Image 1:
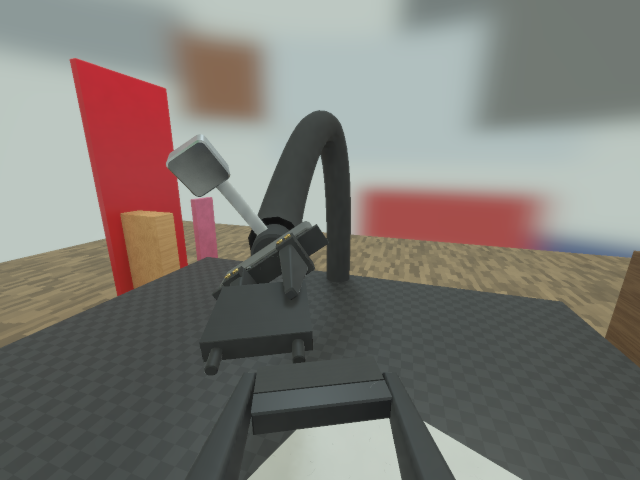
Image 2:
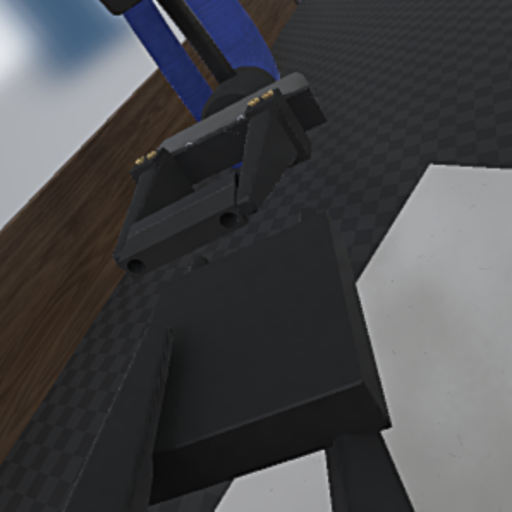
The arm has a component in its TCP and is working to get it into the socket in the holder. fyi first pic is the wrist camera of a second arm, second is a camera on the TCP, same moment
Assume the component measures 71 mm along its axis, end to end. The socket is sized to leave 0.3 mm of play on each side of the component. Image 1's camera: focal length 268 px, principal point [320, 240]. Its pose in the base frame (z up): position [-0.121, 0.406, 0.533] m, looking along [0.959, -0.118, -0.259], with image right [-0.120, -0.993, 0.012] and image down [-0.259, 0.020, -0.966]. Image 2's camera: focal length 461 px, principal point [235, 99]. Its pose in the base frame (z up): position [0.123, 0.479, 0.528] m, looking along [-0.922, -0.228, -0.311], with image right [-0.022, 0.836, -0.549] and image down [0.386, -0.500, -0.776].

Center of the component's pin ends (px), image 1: [255, 366]
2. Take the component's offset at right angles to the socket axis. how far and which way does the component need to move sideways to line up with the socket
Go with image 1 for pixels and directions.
29.2 mm right
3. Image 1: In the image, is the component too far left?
Yes
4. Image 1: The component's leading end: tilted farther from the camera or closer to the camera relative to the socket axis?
Farther
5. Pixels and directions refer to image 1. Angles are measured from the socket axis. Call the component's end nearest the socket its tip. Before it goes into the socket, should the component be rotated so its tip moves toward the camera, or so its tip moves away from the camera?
It should be rotated so its tip moves toward the camera.
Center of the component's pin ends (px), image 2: [253, 239]
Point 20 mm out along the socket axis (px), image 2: [173, 283]
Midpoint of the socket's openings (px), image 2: [181, 243]
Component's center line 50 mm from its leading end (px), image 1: [263, 307]
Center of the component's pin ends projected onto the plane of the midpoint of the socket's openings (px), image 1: [252, 384]
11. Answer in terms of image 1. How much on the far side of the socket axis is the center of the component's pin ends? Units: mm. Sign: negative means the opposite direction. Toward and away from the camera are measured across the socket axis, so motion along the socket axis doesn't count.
5.5
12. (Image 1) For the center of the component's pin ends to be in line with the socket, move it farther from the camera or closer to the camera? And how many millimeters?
Closer, 5.5 mm
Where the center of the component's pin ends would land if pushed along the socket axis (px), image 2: [252, 218]
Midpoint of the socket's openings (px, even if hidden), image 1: [317, 370]
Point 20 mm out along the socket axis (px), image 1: [312, 343]
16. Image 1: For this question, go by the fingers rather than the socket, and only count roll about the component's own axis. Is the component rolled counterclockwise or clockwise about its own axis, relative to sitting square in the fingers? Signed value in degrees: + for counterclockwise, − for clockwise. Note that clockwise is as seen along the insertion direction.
30
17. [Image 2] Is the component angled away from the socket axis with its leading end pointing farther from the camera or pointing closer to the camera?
Farther
